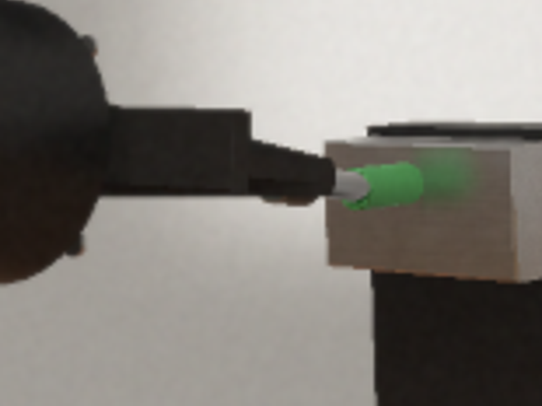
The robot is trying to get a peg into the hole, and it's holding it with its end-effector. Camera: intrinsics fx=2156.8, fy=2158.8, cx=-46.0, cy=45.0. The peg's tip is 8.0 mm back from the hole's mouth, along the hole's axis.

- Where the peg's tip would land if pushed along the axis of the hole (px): (383, 185)
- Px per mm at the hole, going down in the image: 4.1
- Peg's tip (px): (362, 187)
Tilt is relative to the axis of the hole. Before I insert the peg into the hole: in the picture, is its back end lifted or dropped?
Lifted
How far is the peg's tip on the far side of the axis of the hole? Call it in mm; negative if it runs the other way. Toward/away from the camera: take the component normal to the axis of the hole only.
-9
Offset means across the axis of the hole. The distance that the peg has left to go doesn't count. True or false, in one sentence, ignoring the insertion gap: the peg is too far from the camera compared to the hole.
False, it is not too far from the camera.
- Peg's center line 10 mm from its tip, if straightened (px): (335, 190)
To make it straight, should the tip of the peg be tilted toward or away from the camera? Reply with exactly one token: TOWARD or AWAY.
TOWARD
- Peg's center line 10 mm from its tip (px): (340, 185)
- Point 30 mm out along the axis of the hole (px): (272, 199)
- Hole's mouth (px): (353, 189)
